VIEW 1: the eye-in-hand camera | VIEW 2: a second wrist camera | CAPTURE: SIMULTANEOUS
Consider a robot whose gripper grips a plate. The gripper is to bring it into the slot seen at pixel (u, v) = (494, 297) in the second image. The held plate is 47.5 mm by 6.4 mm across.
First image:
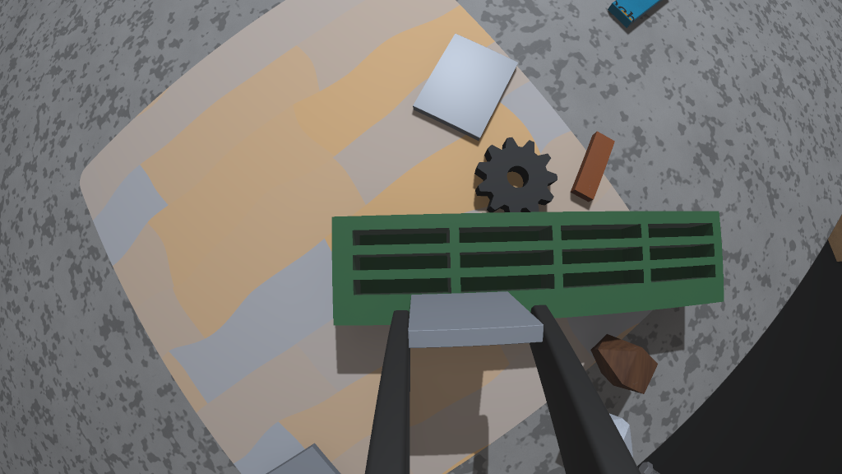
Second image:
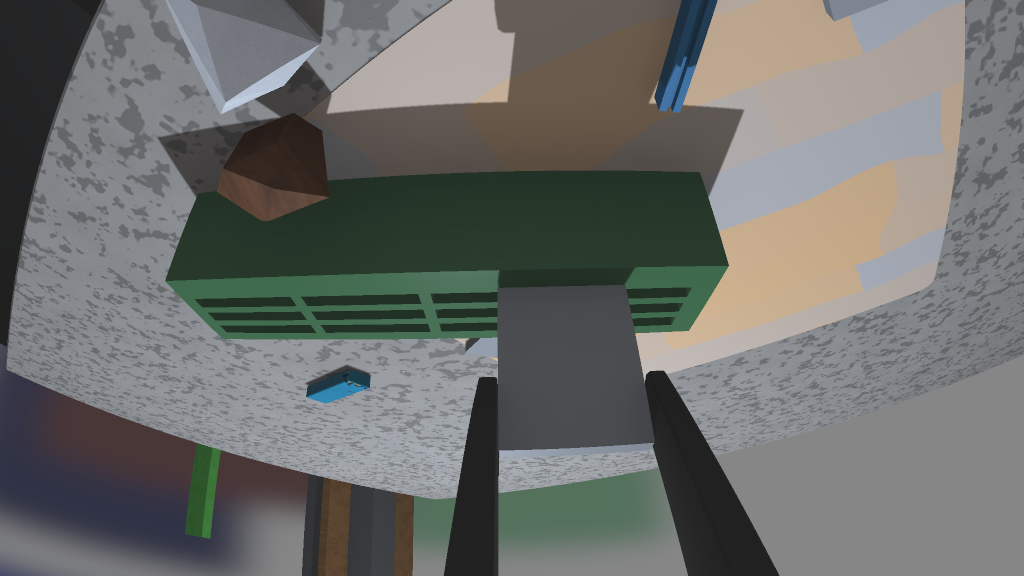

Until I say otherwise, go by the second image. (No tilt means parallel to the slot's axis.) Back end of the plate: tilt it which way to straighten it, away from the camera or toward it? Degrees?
Away from the camera, 9°

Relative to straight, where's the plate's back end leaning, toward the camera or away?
It's leaning toward the camera.

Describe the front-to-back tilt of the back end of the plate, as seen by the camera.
Leaning toward the camera

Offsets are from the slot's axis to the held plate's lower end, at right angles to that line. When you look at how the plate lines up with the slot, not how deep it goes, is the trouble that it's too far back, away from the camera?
No

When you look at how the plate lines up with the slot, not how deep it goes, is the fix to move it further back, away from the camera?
Yes

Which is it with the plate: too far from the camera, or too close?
Too close to the camera, 6.0 mm.

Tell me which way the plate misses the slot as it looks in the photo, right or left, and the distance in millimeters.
Right, 25.4 millimeters
